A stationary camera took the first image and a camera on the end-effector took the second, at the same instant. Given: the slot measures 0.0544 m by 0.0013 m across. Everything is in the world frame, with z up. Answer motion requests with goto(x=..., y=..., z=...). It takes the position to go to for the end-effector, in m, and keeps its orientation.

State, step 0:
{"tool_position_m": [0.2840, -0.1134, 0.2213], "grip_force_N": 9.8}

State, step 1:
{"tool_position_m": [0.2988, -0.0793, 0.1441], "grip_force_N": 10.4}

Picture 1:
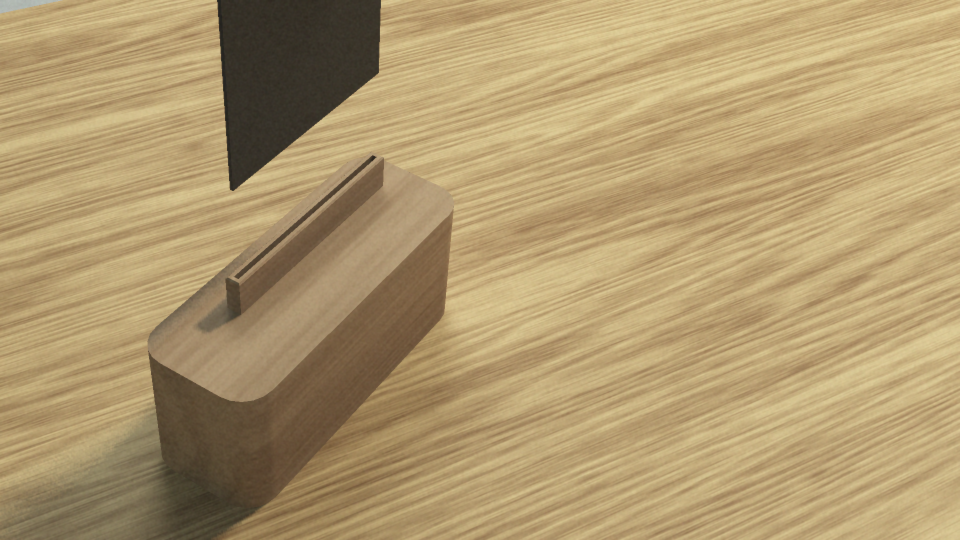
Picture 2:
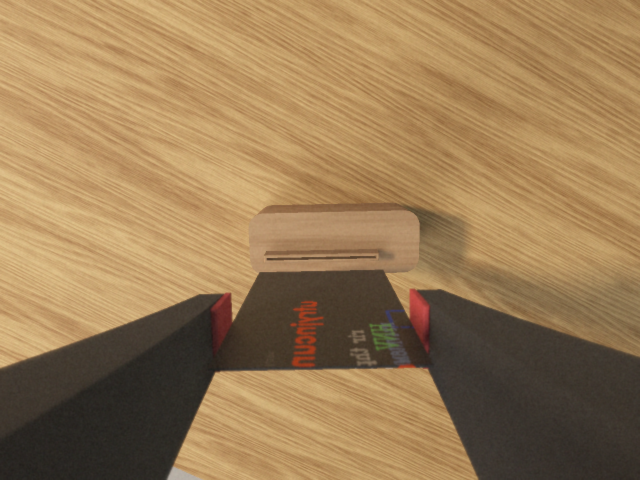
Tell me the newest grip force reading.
10.4 N
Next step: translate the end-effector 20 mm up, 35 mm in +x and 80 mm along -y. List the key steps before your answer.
Now at [0.2988, -0.0793, 0.1441]
Move by [0.0350, -0.0800, 0.0200]
x: 0.2988 + 0.0350 = 0.3338
y: -0.0793 - 0.0800 = -0.1593
z: 0.1441 + 0.0200 = 0.1641
Answer: goto(x=0.3338, y=-0.1593, z=0.1641)
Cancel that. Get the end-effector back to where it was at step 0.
goto(x=0.2840, y=-0.1134, z=0.2213)
